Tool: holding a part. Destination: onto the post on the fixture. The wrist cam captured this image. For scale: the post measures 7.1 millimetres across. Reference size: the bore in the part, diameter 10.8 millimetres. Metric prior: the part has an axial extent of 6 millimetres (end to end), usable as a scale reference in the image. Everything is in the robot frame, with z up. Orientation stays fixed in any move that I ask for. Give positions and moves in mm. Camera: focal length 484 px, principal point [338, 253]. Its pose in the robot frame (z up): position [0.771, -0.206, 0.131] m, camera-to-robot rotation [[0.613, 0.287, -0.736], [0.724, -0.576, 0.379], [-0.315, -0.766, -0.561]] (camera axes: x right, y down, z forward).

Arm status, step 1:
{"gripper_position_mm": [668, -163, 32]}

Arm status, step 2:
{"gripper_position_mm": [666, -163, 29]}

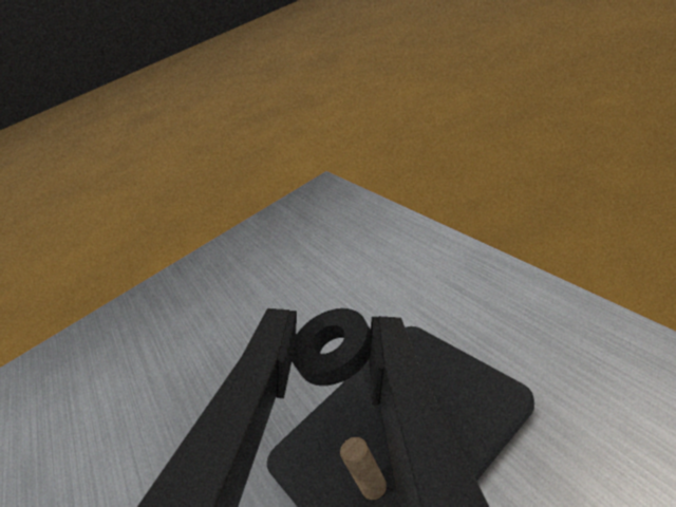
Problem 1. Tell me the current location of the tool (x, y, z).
[666, -163, 29]
